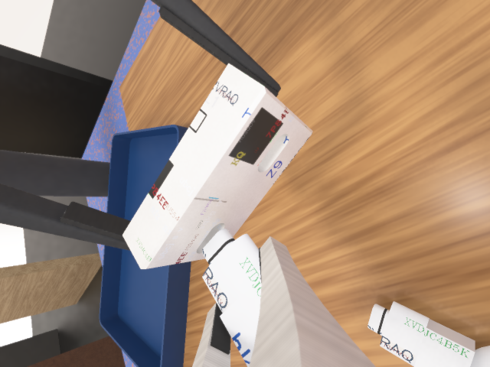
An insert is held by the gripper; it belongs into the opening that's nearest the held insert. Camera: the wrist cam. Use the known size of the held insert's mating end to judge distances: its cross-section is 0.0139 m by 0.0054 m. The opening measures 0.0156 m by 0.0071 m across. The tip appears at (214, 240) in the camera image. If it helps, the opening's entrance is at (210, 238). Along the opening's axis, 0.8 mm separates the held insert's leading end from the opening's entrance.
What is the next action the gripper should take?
Tilt the insert's rear end 5° to the right and 2° nearer to the camera, pivoting on its tip. Shift the insert 0.6 mm to the left and 1.5 mm nearer to the camera. Then guide it straight in.
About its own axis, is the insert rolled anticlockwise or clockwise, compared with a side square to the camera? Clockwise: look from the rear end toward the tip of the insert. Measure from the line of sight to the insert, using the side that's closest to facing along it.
Anticlockwise
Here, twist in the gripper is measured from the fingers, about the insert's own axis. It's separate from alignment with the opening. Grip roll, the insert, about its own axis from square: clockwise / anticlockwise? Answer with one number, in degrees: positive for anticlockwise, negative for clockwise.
0
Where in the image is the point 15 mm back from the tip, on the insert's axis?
(235, 274)
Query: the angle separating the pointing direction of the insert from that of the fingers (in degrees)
48
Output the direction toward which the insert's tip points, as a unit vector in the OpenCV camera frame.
[-0.56, -0.68, 0.48]
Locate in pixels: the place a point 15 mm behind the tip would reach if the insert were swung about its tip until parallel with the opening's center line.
(238, 271)
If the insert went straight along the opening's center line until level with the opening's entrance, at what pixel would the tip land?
(213, 238)
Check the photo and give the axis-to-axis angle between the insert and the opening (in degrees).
5
